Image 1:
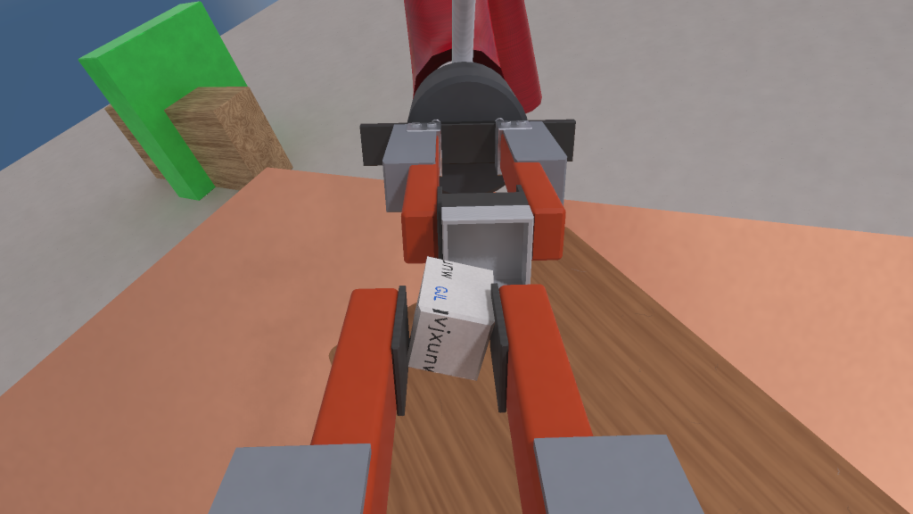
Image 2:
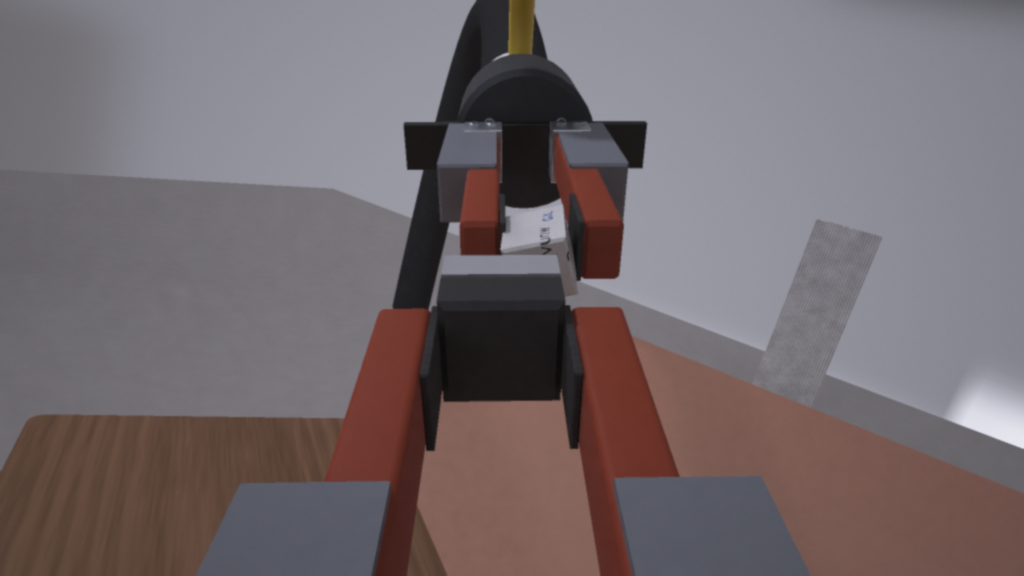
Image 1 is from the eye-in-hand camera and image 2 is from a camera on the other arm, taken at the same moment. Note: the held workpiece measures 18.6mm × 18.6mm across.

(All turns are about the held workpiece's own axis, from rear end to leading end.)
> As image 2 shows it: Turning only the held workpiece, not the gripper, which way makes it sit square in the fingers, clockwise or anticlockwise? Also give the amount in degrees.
Clockwise, 14 degrees
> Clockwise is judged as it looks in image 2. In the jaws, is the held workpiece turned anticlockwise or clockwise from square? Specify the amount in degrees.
Anticlockwise, 14 degrees
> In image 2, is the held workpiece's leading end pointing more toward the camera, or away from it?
Toward
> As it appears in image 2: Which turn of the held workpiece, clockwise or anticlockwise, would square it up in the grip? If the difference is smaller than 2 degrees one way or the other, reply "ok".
Clockwise
